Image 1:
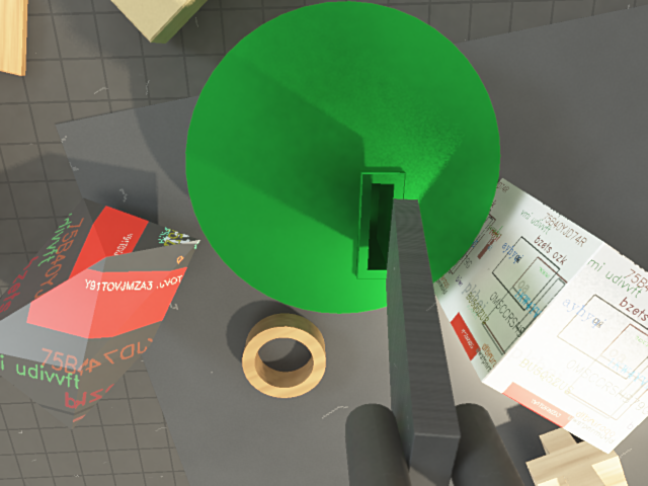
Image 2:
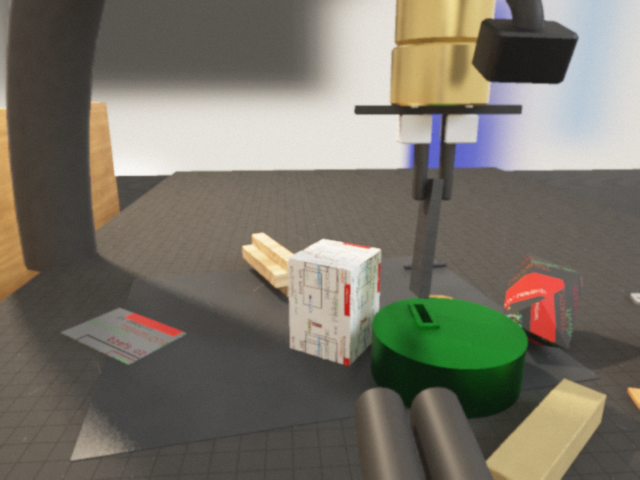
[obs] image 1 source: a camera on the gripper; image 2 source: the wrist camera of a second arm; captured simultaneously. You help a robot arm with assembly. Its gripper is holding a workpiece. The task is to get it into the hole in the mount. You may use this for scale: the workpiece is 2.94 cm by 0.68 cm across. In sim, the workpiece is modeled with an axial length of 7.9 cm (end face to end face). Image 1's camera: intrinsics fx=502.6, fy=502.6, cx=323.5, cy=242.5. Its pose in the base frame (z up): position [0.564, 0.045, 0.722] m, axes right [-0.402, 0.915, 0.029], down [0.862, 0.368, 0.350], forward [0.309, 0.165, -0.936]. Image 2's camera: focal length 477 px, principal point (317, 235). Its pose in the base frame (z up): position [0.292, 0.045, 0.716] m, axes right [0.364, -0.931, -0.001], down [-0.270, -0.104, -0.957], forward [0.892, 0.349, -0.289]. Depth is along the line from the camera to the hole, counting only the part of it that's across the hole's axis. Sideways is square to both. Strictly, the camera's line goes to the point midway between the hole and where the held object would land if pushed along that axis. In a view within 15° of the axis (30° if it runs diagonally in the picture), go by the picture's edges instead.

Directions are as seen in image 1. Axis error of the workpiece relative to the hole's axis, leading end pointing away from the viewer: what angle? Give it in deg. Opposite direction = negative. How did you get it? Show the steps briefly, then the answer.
If it were straight, the workpiece would be seen about 23° from end-on
It's seen about 31° from end-on
Its tail end leans 31 - 23 = 8° away from the viewer, so its leading end points toward the viewer
Answer: -8
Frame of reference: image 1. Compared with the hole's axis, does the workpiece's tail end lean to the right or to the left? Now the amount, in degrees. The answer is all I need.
Left, 10°
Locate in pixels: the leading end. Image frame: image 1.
(400, 243)
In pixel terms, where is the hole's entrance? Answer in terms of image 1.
(380, 228)
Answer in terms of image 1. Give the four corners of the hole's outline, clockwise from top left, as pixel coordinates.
(371, 183), (394, 183), (388, 270), (367, 270)
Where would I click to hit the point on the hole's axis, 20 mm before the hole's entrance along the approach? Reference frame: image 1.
(389, 250)
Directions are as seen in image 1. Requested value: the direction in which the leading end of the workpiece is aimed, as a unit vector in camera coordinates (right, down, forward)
[0.08, -0.52, 0.85]
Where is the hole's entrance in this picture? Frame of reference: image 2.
(423, 313)
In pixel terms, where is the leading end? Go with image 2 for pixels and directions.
(418, 293)
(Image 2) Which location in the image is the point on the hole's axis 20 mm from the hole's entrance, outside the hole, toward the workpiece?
(424, 286)
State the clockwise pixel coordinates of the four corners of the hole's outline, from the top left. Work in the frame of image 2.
(413, 304), (423, 303), (433, 322), (422, 322)
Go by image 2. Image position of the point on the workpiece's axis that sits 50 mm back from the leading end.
(427, 222)
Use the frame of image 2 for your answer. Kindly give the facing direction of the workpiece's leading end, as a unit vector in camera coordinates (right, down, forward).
[-0.10, 0.99, 0.10]
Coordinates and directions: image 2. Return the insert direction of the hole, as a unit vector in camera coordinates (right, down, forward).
[0.00, 0.96, 0.29]
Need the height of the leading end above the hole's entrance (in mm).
14.8 mm
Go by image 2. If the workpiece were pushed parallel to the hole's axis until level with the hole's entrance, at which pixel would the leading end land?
(417, 313)
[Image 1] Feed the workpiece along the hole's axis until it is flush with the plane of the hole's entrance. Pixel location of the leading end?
(393, 227)
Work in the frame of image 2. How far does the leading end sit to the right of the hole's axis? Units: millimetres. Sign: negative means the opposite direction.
-3.9
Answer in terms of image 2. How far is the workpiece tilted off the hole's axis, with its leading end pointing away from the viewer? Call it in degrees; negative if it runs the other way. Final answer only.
-12
